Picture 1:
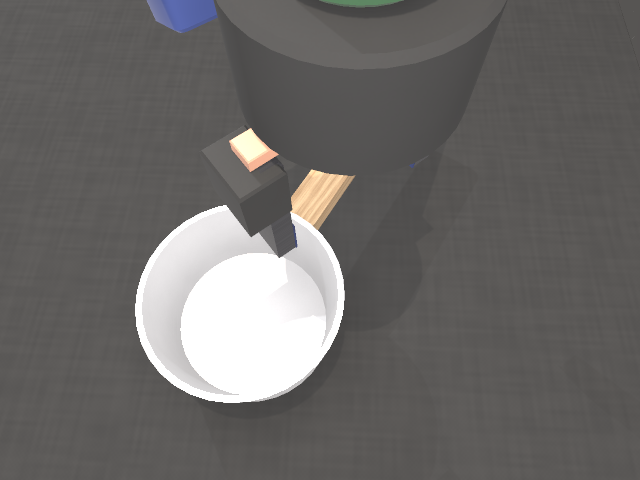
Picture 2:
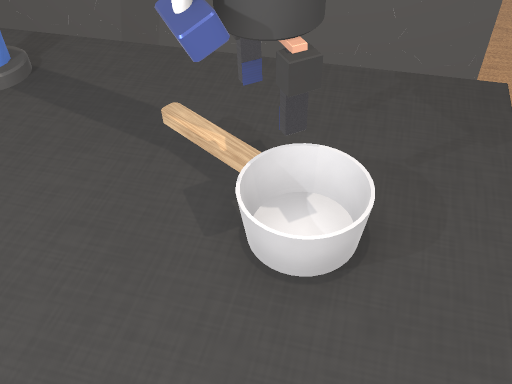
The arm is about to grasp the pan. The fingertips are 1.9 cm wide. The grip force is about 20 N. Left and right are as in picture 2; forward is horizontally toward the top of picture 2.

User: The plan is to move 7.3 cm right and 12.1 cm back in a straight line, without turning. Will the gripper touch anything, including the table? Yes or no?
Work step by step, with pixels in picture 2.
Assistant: Path of the gripper's tip: [270, 103] to [379, 200]
Height above the table: 9.4 cm to 9.4 cm
Nothing is in the way.
Answer: No
